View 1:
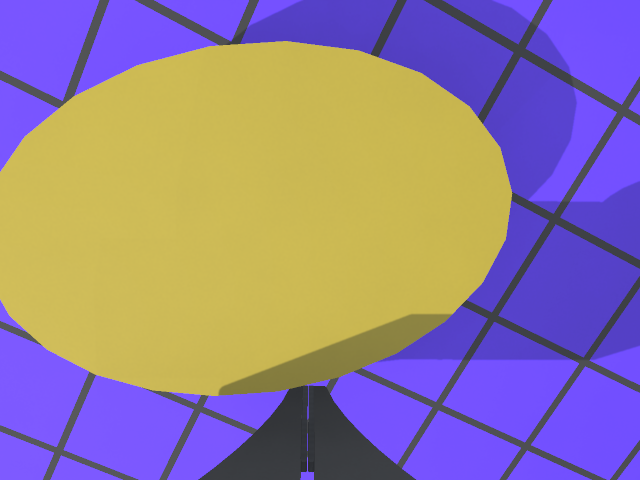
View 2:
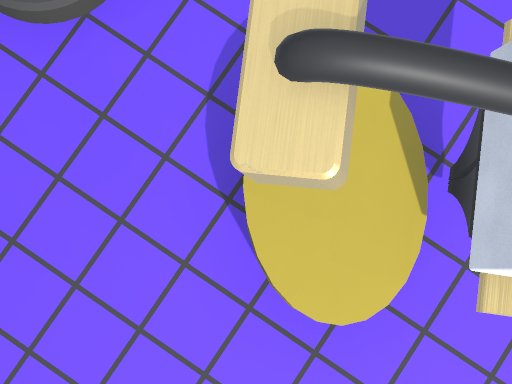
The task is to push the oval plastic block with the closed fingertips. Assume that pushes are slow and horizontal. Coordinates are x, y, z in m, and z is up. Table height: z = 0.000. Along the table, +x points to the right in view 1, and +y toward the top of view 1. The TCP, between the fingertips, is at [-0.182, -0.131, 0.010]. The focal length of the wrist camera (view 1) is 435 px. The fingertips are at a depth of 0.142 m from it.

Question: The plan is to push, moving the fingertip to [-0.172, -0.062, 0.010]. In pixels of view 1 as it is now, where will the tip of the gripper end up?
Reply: [339, 177]

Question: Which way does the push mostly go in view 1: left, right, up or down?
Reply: up

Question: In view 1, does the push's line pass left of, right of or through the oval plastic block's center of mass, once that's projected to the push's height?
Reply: Right of it

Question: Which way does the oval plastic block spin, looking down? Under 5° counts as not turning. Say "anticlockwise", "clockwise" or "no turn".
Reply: anticlockwise
